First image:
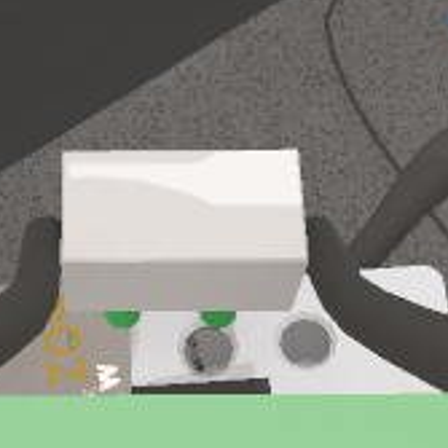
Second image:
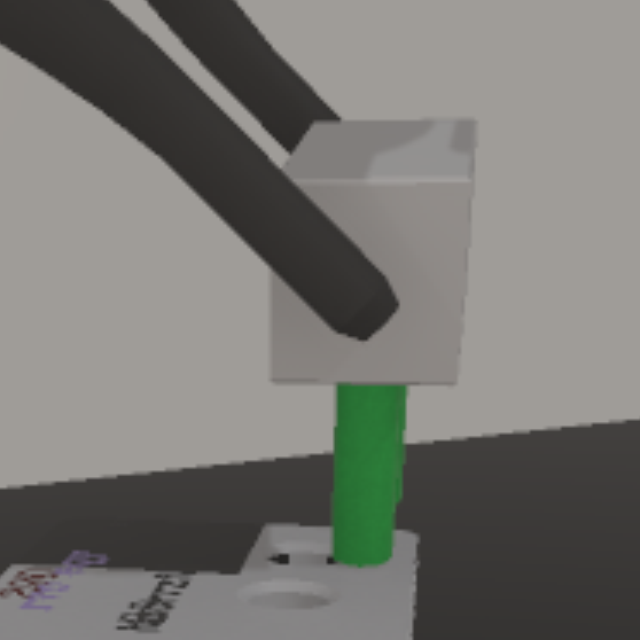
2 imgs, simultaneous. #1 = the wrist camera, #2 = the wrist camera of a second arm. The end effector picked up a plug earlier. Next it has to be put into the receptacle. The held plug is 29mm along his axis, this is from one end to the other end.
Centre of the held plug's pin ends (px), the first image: [170, 310]
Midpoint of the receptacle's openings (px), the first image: [256, 344]
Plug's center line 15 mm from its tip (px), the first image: [175, 261]
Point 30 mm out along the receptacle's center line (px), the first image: [240, 240]
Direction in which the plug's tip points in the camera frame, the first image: [0.02, 0.47, 0.88]
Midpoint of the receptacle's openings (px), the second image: [297, 572]
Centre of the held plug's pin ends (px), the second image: [367, 525]
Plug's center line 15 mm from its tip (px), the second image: [374, 344]
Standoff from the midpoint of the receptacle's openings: 1.5 mm
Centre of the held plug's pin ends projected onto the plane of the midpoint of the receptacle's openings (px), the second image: [366, 543]
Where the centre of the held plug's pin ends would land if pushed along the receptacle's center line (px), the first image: [171, 315]

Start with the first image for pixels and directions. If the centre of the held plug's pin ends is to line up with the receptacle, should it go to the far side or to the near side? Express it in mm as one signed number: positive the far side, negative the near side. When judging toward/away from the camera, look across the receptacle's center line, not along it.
-6.3

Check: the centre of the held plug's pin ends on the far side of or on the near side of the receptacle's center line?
Far side

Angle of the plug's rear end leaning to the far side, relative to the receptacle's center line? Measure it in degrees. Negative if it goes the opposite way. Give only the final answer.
-2
